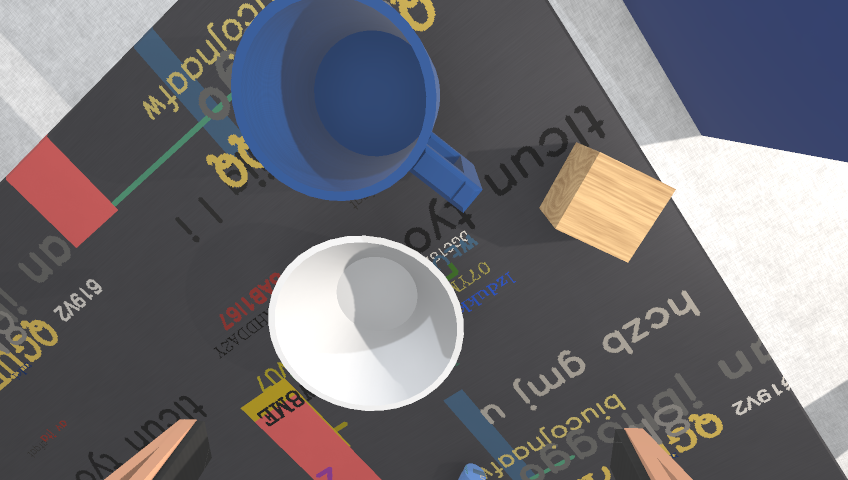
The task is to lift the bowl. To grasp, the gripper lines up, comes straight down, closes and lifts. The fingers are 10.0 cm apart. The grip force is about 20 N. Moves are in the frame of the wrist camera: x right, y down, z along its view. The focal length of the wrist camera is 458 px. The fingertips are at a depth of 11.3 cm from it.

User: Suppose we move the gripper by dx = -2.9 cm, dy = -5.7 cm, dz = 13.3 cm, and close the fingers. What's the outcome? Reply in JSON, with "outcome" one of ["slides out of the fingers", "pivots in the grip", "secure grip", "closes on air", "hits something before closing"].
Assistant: {"outcome": "slides out of the fingers"}

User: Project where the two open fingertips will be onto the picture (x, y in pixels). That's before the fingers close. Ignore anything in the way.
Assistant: (270, 227) and (454, 227)
